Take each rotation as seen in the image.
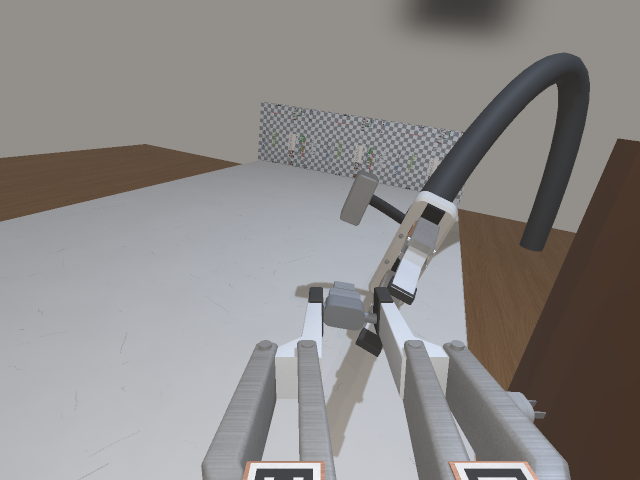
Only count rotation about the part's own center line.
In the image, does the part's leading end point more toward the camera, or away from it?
Away
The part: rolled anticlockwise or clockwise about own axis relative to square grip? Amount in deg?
9° clockwise
